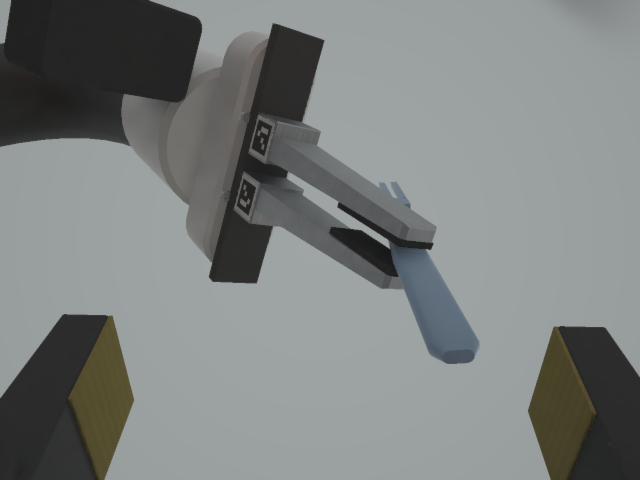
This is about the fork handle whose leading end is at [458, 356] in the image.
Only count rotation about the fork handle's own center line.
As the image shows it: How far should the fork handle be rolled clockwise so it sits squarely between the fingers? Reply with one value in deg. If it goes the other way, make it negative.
+19

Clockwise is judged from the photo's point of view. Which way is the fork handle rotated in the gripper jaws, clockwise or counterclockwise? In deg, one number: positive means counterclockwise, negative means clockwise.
+19

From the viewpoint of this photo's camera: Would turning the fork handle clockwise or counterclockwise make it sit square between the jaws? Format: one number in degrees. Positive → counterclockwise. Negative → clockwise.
-19

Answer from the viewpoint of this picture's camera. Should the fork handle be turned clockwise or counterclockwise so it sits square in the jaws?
clockwise
